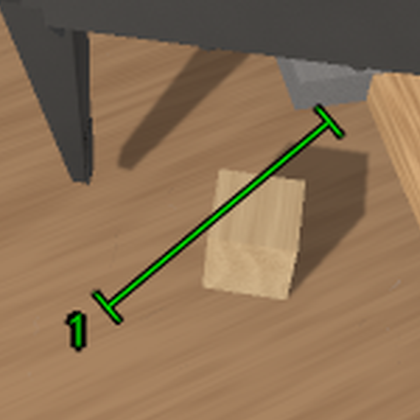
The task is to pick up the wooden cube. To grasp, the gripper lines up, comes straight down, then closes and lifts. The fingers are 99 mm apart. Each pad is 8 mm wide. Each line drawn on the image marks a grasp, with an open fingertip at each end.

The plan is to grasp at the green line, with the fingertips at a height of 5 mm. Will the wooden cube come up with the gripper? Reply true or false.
false
